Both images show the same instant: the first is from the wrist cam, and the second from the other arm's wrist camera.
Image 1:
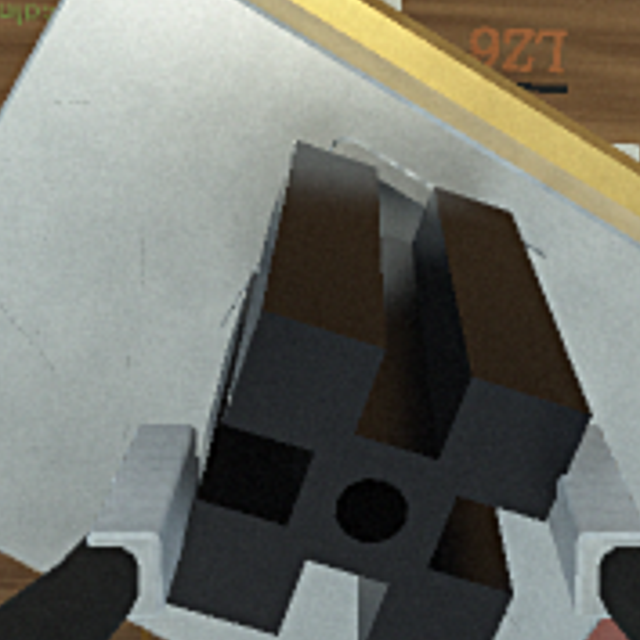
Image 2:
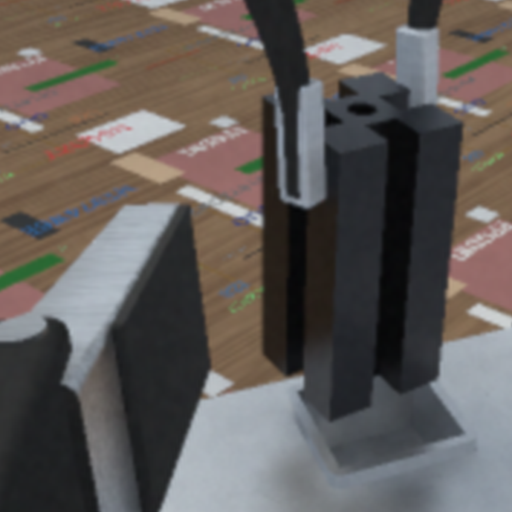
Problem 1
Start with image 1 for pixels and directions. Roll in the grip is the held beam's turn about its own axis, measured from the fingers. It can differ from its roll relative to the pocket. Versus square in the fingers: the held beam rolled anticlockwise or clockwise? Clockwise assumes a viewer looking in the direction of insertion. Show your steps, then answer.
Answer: Across its tip, its midline runs from (261, 244) to (472, 312)
Square in the fingers, that would run from (256, 279) to (479, 278)
So it's rolled about 19° clockwise
So: Clockwise

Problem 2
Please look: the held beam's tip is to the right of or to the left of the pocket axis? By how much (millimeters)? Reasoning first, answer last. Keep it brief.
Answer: Tip at (367, 278), pocket at (382, 306)
Gap along the axis ≈ 11.6 mm
Pushed straight in, it lands at (368, 258)
Its miss has a component of 14.8 px to the left
Scale that way ≈ 6.98 px/mm
Offset = 14.8 / 6.98 = 2.1 mm
So: Left, 2.1 mm

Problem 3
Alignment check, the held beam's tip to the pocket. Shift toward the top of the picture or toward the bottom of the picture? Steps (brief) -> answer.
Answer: Tip at (367, 278), pocket at (382, 306)
Gap along the axis ≈ 11.6 mm
Pushed straight in, it lands at (368, 258)
Its miss has a component of 47.5 px toward the top of the picture
Scale that way ≈ 6.71 px/mm
Offset = 47.5 / 6.71 = 7.1 mm
So: Down

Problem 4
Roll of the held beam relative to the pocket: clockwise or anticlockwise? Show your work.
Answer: Across its tip, its midline runs from (261, 244) to (472, 312)
Matched to the pocket, that would run from (271, 222) to (461, 333)
So it's rolled about 13° anticlockwise
So: Anticlockwise

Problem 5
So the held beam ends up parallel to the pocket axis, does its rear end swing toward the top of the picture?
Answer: Yes

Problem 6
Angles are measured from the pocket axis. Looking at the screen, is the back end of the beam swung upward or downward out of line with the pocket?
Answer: downward

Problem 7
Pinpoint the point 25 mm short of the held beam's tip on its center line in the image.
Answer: (369, 345)

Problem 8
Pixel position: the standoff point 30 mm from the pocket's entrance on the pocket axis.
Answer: (385, 372)

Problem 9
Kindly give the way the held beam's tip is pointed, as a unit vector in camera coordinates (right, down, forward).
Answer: [-0.01, -0.34, 0.94]

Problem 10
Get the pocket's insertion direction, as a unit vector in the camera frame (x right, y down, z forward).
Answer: [0.00, -0.28, 0.96]

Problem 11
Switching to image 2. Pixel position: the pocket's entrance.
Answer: (379, 412)

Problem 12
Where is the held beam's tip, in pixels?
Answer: (349, 366)

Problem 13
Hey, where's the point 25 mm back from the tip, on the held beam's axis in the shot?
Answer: (354, 276)

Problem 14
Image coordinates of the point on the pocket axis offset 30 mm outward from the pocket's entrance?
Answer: (379, 305)

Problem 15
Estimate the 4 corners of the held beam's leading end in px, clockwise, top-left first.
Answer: (261, 352), (367, 316), (438, 379), (329, 423)

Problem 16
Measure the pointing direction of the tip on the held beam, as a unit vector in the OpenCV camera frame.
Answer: [-0.08, 0.86, 0.51]

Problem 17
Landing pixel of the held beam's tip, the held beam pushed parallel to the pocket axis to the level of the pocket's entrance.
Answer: (350, 405)
